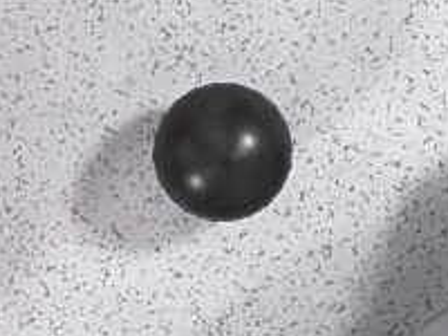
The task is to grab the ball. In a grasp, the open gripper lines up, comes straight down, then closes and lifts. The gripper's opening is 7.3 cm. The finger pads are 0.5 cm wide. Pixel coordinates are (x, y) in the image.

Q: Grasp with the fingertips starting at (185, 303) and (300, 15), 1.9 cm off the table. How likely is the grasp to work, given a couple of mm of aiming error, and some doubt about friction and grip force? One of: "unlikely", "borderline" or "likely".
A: likely
